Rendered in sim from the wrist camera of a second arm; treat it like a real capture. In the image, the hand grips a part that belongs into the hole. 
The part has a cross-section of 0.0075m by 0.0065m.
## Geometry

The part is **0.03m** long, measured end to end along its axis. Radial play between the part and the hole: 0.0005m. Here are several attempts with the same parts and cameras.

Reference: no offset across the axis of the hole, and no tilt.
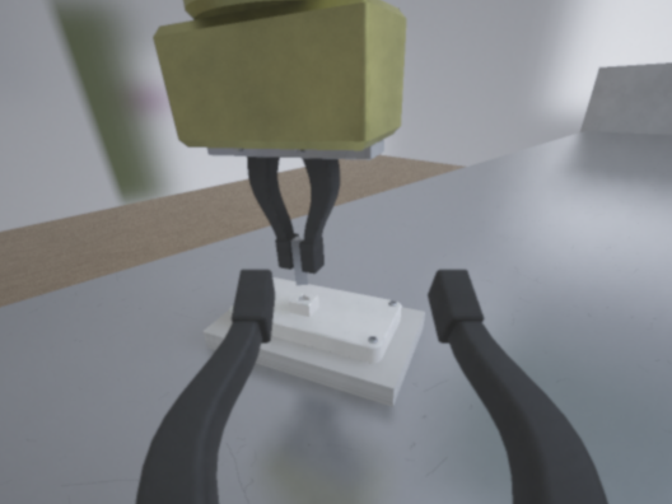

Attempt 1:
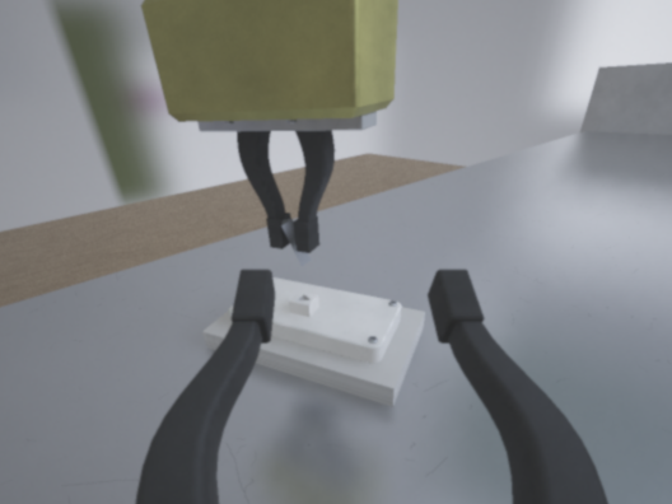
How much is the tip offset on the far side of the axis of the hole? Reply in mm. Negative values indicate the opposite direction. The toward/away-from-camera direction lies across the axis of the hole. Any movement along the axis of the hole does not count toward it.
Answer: 4.6
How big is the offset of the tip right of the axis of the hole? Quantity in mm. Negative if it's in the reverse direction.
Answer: 2.9
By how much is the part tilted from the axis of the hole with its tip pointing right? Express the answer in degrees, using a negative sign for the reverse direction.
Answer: 17.1
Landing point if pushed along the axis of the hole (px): (307, 293)
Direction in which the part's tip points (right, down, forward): [0.34, 0.72, 0.60]

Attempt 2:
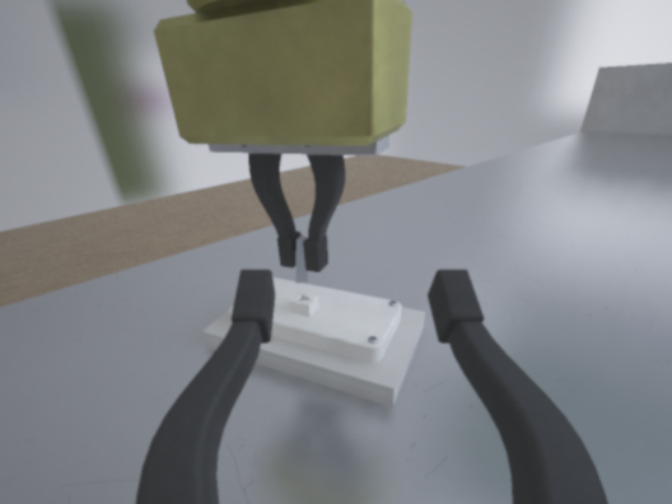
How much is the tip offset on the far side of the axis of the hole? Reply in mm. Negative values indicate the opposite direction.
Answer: -0.3
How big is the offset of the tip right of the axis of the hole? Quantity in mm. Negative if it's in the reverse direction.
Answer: -0.2
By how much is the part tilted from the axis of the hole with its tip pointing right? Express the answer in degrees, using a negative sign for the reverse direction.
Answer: -6.3
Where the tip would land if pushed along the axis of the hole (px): (303, 298)
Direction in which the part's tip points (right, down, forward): [-0.06, 0.80, 0.60]

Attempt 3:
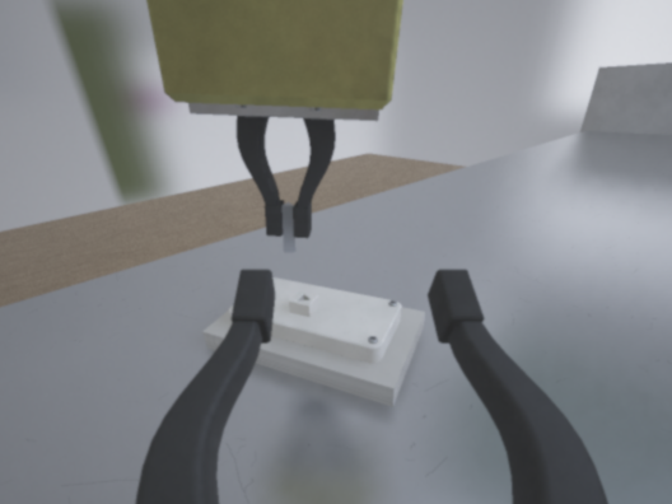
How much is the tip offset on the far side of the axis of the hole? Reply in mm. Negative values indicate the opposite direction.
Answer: 12.2
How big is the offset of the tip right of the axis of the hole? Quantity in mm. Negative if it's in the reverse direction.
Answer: -5.6
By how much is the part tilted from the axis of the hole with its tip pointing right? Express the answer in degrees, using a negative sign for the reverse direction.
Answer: -4.4
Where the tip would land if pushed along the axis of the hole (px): (293, 289)
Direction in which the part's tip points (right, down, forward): [-0.02, 0.84, 0.55]

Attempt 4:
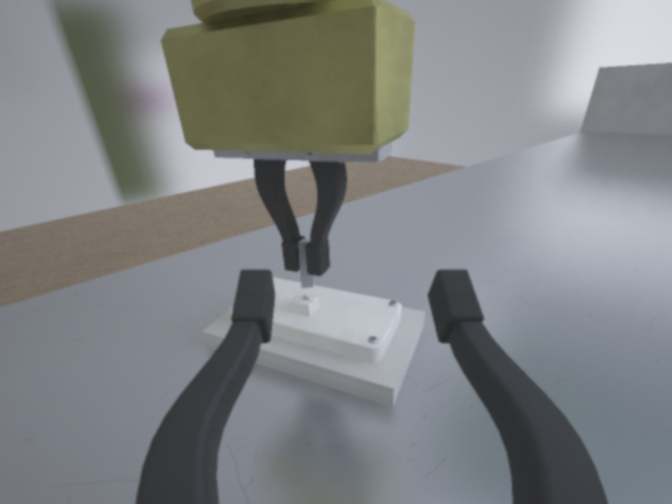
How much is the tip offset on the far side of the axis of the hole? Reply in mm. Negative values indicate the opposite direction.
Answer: -2.0
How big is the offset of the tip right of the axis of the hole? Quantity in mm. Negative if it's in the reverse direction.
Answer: 3.0
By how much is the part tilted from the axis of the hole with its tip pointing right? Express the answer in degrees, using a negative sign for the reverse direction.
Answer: -2.1
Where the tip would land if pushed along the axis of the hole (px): (308, 299)
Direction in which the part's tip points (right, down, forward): [0.03, 0.88, 0.47]

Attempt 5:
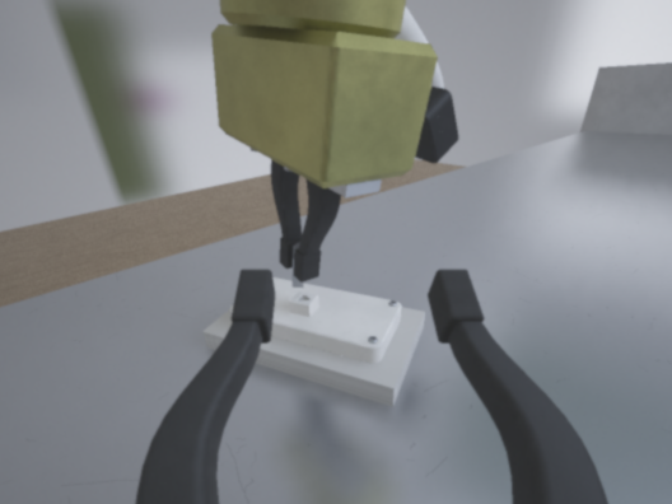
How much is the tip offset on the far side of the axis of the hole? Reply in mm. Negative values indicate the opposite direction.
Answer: 6.5
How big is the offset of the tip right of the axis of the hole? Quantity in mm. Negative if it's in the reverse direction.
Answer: -2.8
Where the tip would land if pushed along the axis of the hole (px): (298, 293)
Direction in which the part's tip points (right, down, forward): [-0.08, 0.81, 0.58]

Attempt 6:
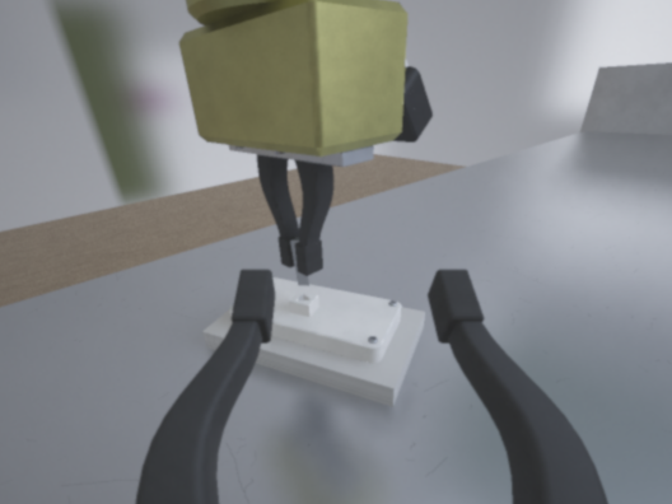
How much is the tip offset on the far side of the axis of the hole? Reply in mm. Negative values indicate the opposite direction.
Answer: -0.4
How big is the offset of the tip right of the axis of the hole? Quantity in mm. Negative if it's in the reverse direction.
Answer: 1.8
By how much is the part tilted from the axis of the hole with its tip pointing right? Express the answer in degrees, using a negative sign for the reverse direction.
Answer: 3.4
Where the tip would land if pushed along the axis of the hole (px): (306, 298)
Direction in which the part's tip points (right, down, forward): [0.12, 0.87, 0.48]

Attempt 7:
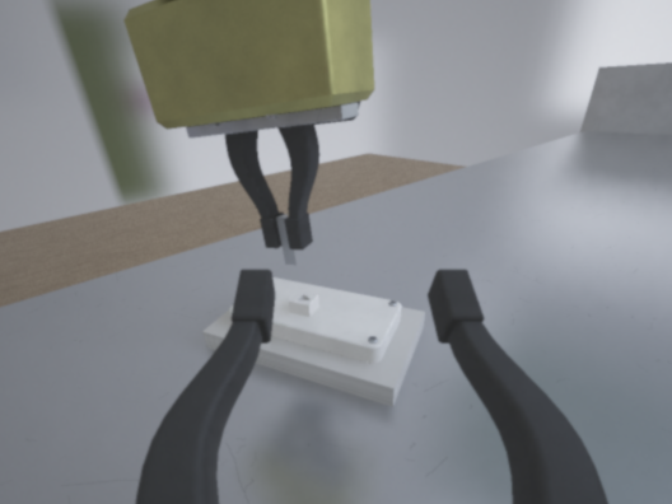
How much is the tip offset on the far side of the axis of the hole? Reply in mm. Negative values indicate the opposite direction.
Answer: 4.6
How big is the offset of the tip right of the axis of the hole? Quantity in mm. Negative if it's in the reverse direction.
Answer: -4.6
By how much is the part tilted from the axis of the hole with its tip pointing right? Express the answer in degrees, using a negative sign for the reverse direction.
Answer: 3.8
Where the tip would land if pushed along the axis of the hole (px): (296, 295)
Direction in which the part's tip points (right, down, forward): [0.13, 0.87, 0.47]
